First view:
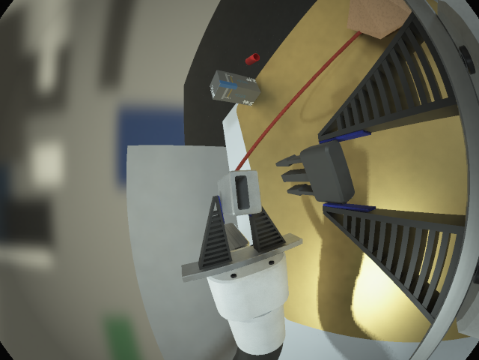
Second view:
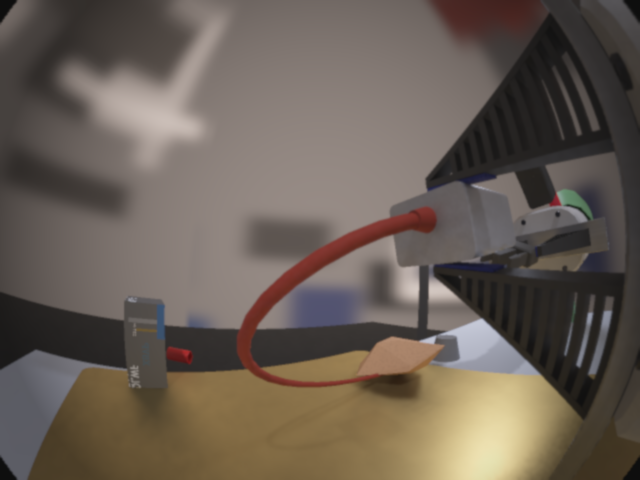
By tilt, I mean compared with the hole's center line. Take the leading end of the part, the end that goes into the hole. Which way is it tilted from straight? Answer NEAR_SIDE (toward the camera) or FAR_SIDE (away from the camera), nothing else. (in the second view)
FAR_SIDE
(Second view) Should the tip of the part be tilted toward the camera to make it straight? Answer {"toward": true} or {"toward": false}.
{"toward": true}
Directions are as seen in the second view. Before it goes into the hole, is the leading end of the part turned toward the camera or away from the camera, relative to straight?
away
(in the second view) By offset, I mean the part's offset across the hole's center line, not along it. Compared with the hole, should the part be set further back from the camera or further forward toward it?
Further forward
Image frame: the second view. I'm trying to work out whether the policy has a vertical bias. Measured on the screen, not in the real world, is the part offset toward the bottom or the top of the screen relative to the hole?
Bottom
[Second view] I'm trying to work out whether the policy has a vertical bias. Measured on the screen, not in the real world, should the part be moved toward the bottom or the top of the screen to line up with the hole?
Top
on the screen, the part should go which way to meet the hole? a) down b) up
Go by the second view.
b
